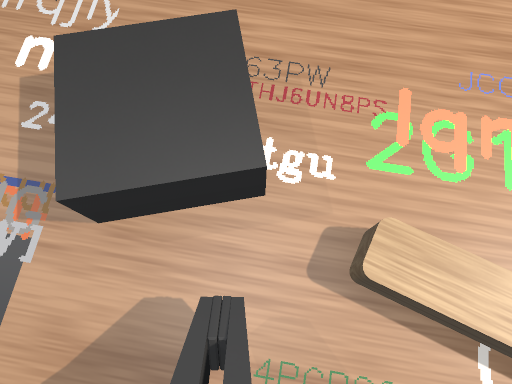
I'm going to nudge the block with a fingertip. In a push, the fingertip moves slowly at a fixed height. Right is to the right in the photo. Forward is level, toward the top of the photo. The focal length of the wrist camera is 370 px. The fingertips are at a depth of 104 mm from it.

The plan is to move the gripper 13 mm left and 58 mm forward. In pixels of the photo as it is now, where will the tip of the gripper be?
(188, 126)

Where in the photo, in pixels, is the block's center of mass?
(165, 119)

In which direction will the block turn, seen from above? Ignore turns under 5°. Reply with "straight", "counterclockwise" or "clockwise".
counterclockwise
